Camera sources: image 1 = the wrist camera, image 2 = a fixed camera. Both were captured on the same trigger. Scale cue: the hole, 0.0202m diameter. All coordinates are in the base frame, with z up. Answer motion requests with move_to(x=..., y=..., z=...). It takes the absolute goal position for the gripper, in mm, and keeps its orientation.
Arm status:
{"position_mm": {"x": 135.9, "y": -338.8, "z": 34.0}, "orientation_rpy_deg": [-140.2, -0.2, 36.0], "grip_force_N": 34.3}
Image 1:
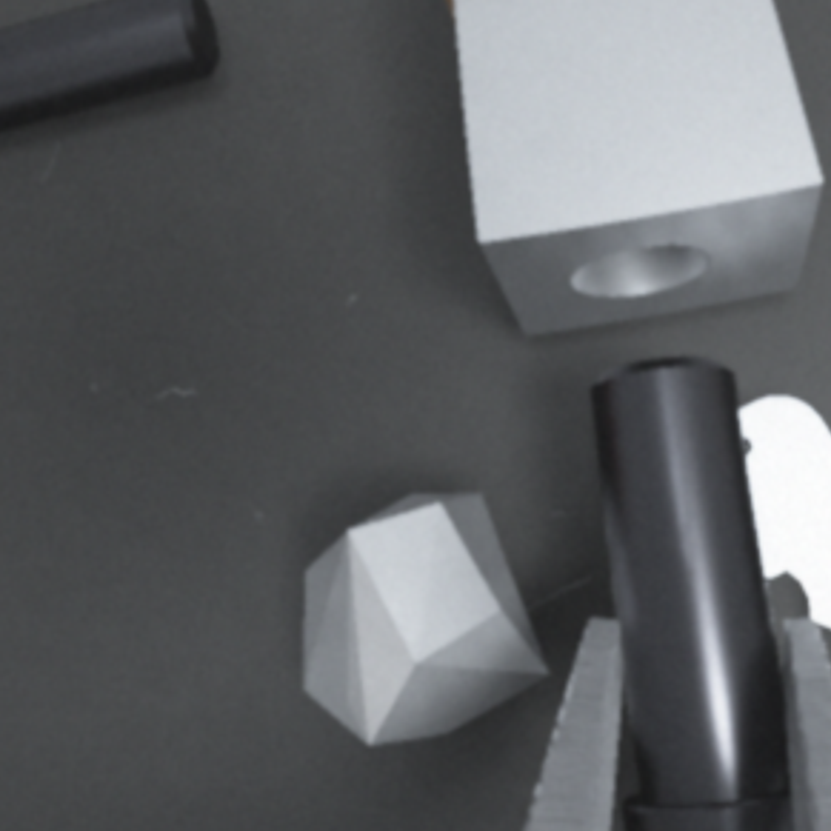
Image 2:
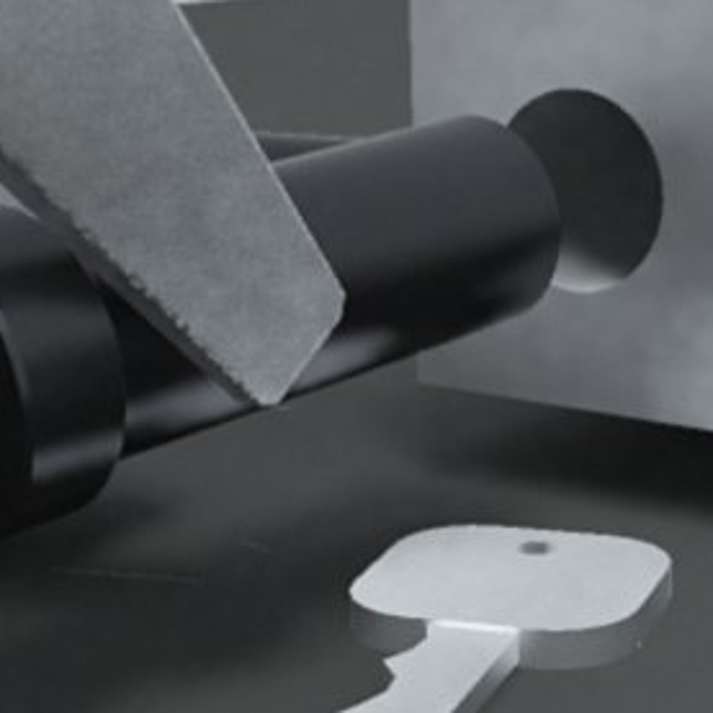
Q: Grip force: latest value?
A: 34.3 N
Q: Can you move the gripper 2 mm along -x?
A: move_to(x=133.9, y=-338.8, z=34.0)
